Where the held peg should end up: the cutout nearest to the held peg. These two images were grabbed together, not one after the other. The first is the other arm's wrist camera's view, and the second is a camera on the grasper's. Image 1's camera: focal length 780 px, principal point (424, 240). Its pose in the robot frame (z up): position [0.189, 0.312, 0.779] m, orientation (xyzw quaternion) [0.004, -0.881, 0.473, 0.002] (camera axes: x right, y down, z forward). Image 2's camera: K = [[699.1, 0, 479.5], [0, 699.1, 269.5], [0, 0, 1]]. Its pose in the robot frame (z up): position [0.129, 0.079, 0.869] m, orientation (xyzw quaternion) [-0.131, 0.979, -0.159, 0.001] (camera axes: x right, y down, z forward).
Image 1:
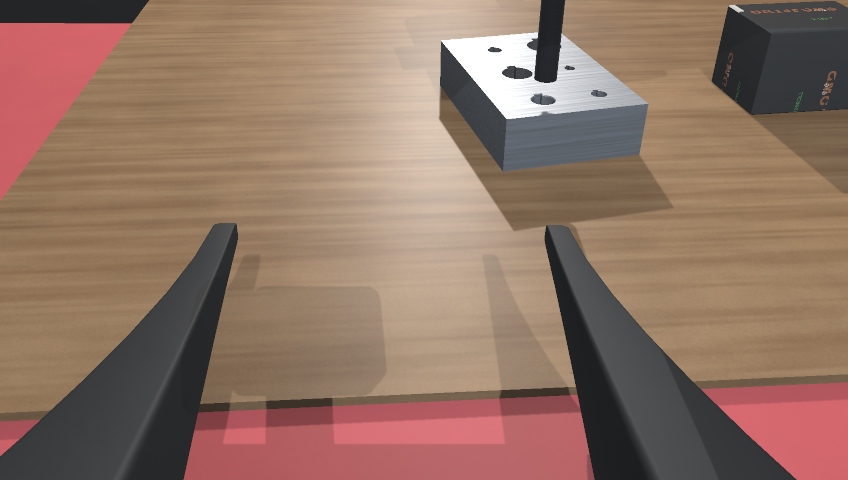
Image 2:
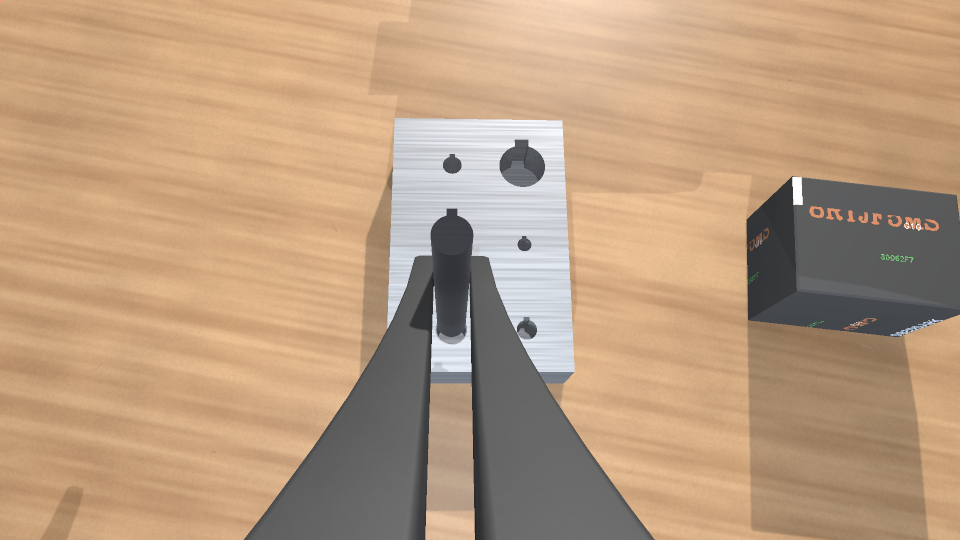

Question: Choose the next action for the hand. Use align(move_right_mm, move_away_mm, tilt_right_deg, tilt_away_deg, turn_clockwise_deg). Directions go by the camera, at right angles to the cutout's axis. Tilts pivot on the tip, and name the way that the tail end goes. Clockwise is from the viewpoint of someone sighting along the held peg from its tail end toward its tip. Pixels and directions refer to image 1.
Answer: align(-0.1, 0.0, 0, 0, 0)
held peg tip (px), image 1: (545, 78)
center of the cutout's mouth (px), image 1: (543, 99)
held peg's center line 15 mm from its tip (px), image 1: (549, 40)
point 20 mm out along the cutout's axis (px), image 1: (548, 49)
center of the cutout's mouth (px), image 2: (451, 329)
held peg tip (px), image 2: (451, 322)
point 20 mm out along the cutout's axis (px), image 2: (451, 313)
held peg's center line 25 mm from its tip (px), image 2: (451, 300)
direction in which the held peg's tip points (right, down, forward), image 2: [-0.04, 0.31, 0.95]
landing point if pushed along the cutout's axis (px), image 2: (451, 329)
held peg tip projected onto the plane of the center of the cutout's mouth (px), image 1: (543, 99)
